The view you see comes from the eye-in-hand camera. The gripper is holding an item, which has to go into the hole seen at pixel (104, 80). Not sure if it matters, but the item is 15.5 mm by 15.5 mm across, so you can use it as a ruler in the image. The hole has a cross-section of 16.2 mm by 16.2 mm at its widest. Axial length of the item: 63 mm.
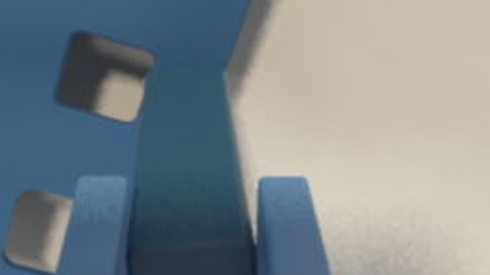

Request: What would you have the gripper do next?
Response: Tilt the item's back end 3 degrees farther from the camera, pivoting on its tip. Roll it 22 degrees clockwise, as seen from its back end. Shift the item 16.5 mm left and 2.4 mm closer to the camera. Then slide it straight in.
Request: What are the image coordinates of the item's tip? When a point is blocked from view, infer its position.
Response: (187, 104)
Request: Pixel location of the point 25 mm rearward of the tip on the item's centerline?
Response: (189, 161)
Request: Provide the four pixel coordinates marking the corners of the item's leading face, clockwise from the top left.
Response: (147, 73), (221, 67), (225, 134), (154, 140)
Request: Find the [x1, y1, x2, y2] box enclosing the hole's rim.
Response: [53, 31, 156, 127]
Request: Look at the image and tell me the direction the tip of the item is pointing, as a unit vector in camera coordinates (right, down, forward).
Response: [-0.02, -0.37, 0.93]
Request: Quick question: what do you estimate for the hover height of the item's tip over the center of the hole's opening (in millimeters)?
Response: 0.7
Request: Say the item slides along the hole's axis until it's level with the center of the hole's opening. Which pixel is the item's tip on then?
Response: (187, 103)
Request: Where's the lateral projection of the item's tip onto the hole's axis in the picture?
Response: (103, 82)
